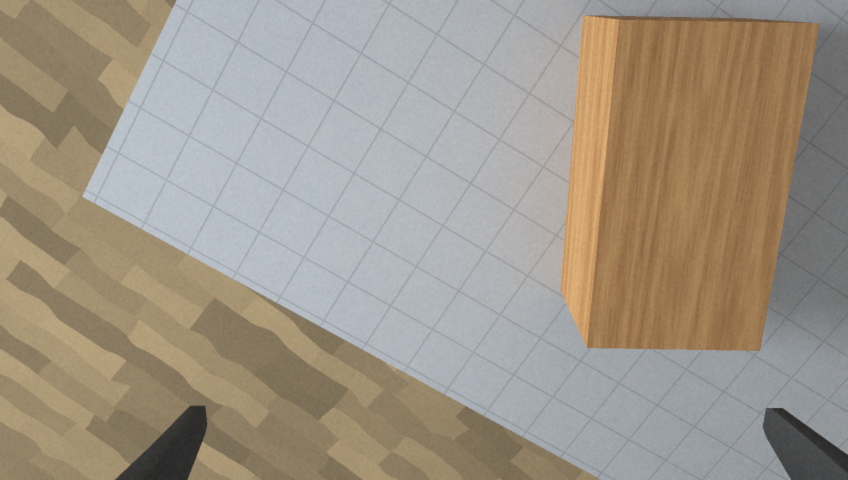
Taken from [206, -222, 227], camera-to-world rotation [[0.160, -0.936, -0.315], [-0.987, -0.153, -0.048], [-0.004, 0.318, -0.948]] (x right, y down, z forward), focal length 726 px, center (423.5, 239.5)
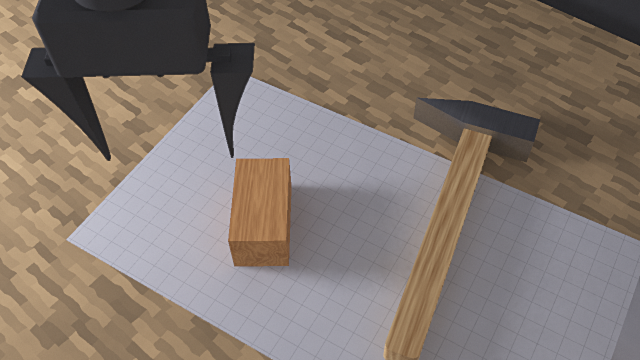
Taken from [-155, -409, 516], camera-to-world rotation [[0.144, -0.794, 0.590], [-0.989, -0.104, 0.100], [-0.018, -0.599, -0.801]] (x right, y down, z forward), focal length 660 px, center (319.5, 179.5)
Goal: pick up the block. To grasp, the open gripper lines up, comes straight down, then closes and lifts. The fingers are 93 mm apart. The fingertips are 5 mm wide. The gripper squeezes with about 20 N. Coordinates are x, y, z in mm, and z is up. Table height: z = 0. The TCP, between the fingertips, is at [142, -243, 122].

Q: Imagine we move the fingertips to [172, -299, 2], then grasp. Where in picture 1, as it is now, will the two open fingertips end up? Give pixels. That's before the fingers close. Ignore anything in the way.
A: [501, 148] and [797, 149]

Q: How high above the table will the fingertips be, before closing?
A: 2 mm

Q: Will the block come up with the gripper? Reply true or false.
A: true
